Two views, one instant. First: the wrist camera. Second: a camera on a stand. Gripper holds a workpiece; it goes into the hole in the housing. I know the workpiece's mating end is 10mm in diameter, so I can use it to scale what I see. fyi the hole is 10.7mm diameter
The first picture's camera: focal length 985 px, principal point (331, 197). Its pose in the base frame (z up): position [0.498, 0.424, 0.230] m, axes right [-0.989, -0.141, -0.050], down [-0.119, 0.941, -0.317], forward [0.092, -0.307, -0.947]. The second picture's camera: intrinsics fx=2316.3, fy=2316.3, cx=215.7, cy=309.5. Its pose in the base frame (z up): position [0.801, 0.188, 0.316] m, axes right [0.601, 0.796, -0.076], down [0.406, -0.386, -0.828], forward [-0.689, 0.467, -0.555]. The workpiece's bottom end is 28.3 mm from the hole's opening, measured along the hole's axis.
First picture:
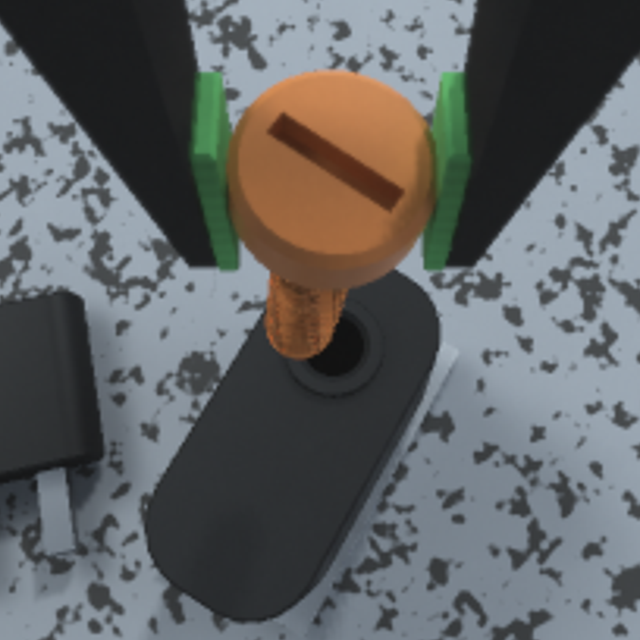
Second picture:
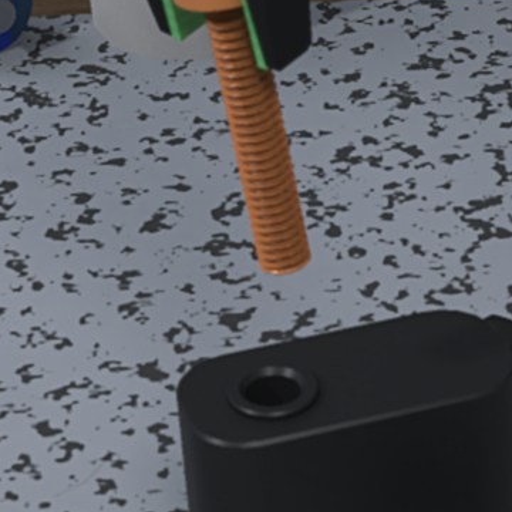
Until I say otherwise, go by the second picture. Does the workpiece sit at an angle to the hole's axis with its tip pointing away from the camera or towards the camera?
towards
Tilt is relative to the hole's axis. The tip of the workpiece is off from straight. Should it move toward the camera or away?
away
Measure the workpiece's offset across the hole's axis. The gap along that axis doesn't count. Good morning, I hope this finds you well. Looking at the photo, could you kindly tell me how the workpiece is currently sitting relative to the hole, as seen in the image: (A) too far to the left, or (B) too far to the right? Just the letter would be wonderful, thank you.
B
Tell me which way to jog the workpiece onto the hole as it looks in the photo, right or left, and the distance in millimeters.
Left, 4.2 millimeters
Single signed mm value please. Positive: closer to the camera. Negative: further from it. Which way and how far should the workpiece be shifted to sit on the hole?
-1.1
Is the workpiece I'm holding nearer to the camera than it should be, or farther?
It's nearer than it should be.
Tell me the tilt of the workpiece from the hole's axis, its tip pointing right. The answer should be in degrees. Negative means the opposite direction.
+6.9
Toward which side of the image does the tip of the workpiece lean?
Right
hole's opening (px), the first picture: (333, 344)
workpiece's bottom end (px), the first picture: (298, 326)
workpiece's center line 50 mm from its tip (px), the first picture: (324, 209)
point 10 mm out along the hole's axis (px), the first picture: (330, 334)
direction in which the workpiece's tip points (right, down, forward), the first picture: [-0.08, 0.35, 0.93]
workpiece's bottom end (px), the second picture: (285, 262)
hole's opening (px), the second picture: (272, 386)
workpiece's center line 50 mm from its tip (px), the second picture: (232, 12)
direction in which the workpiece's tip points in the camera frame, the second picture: [0.20, 0.85, 0.49]
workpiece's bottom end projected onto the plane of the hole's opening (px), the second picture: (294, 388)
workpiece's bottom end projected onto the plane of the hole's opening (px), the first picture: (312, 357)
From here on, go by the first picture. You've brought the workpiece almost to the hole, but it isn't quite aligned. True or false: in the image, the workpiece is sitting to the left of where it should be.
True
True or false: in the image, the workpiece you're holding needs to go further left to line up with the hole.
False
